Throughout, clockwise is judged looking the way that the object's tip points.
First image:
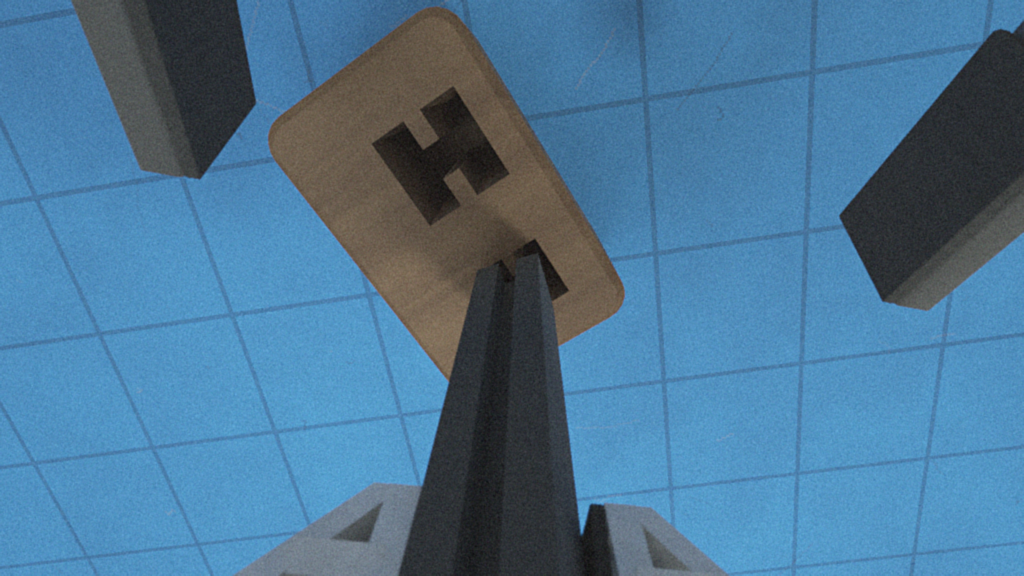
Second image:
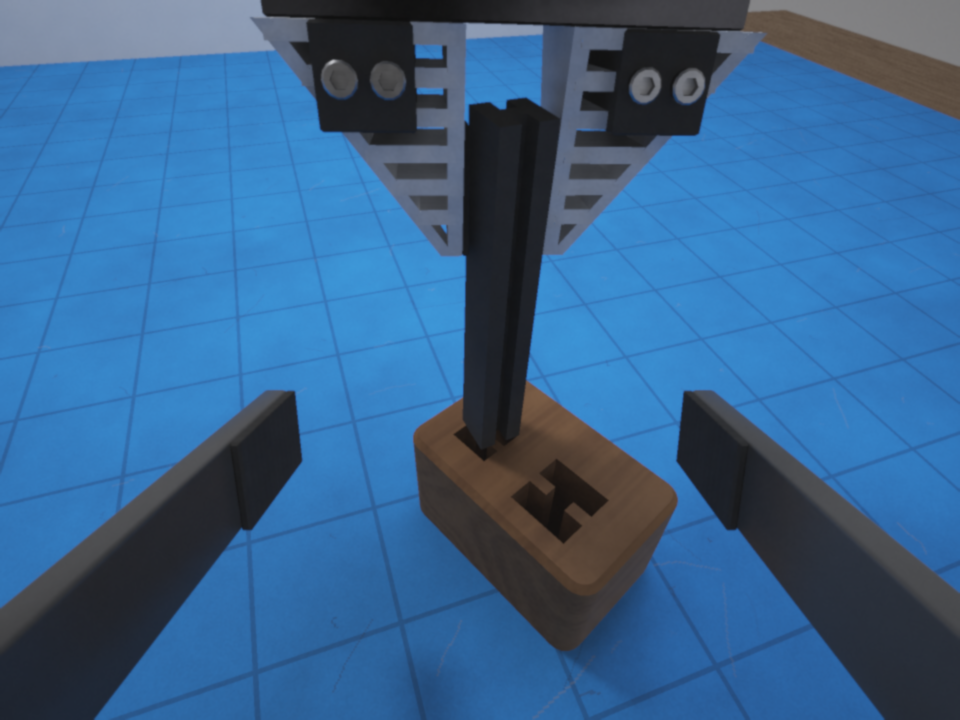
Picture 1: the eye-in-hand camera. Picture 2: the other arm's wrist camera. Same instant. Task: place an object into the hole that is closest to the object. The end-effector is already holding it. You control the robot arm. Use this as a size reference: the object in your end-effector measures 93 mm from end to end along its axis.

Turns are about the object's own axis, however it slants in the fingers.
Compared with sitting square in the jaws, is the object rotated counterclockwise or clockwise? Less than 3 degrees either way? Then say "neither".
counterclockwise
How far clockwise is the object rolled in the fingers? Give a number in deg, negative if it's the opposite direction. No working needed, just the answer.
-22
